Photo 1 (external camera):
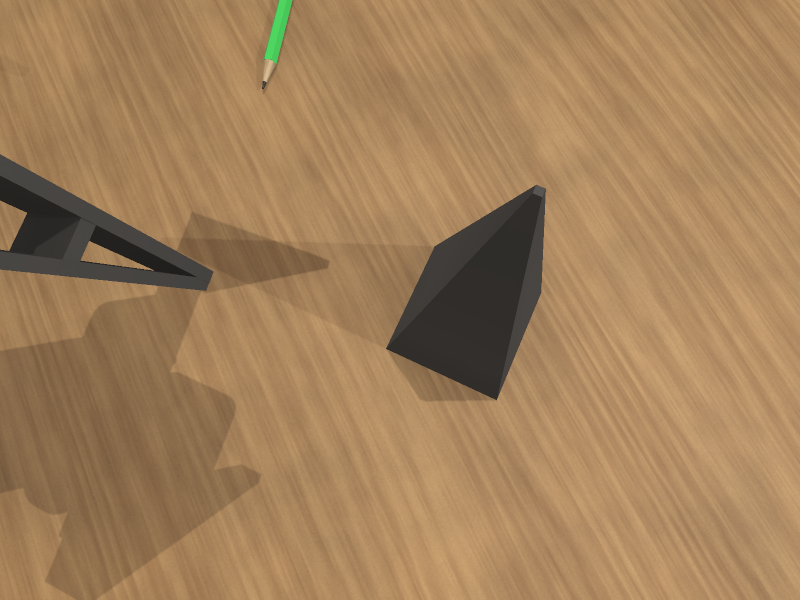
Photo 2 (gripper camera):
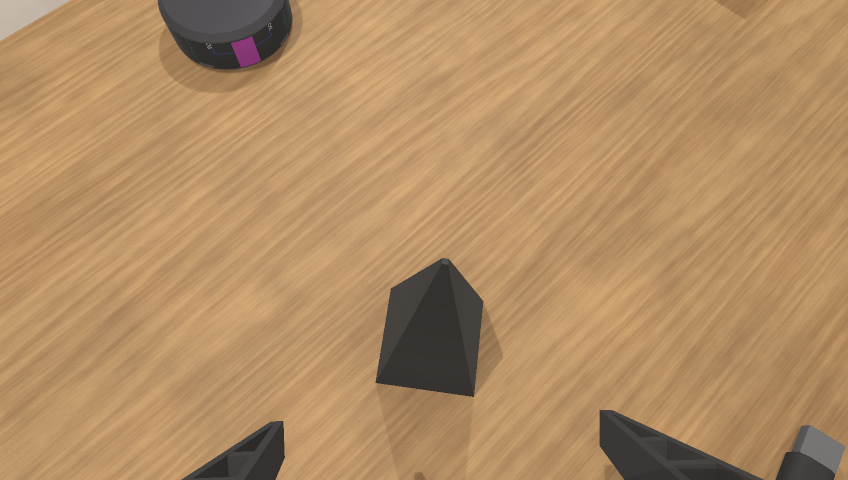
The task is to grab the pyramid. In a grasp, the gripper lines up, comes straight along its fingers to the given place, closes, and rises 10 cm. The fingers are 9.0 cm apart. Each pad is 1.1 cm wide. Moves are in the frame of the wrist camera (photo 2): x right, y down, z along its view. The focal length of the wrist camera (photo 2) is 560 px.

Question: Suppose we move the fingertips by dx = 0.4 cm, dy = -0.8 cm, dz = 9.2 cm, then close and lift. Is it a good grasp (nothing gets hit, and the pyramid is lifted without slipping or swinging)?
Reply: No

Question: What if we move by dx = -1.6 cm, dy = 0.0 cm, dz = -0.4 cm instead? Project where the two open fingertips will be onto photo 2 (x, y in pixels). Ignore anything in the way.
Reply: (222, 444) and (547, 432)

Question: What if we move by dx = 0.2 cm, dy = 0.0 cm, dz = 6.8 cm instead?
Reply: (331, 378) and (552, 372)

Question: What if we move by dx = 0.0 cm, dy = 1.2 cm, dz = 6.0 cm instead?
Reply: (322, 414) and (551, 406)

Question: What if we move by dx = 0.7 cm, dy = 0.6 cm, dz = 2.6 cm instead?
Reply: (325, 428) and (596, 419)
